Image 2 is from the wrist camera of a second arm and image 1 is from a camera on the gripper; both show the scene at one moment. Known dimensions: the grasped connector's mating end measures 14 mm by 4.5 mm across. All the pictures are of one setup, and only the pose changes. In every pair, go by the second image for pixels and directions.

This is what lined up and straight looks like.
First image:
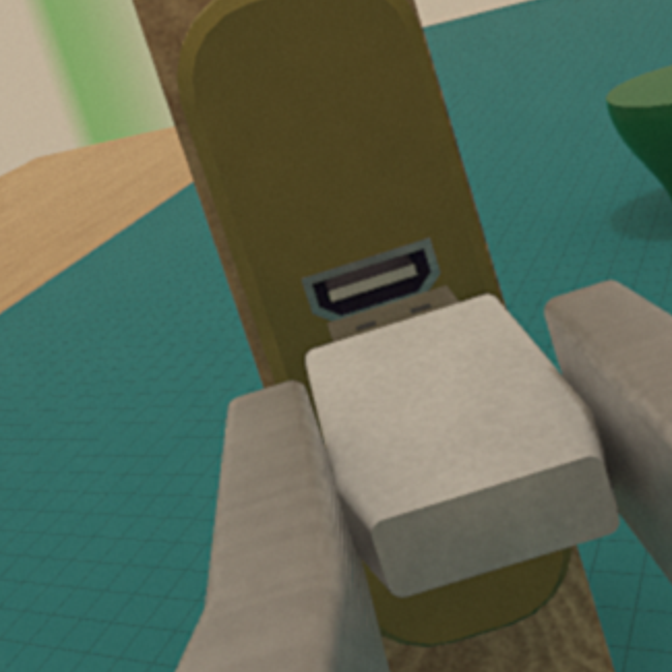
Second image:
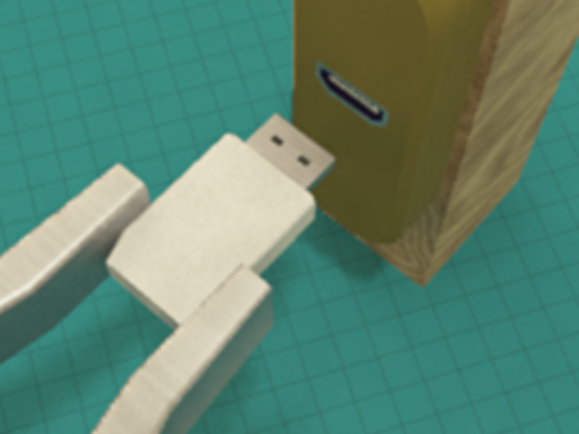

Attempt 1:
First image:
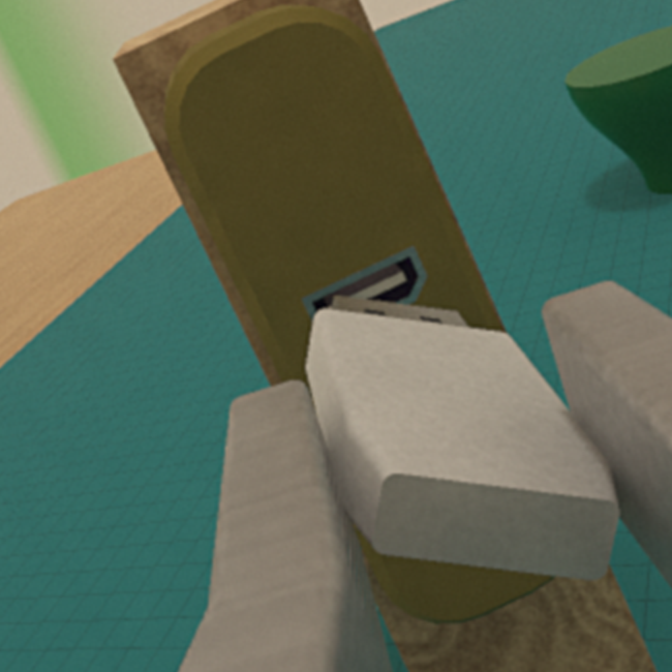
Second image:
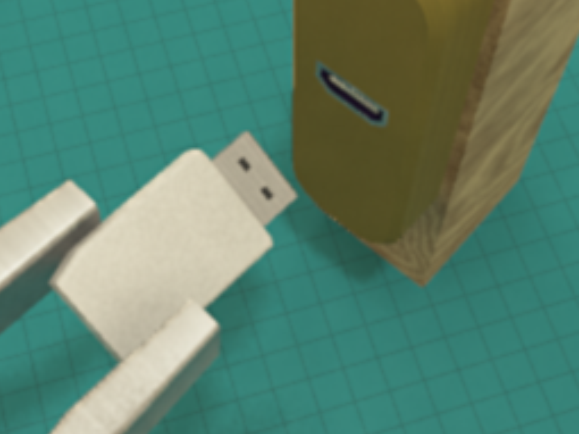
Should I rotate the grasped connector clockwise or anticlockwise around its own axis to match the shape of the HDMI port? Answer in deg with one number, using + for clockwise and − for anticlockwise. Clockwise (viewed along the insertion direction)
-33
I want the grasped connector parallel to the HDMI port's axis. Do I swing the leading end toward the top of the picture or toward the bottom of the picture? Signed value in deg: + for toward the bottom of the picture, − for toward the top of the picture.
-3
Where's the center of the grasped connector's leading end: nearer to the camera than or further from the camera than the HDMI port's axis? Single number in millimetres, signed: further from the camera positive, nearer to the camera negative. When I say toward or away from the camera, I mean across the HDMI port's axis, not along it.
-4.5
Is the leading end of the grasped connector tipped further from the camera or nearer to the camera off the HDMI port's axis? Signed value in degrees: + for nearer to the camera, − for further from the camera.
1
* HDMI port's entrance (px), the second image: (351, 97)
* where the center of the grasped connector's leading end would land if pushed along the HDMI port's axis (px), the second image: (352, 82)
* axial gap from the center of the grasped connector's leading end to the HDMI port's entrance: 22.6 mm
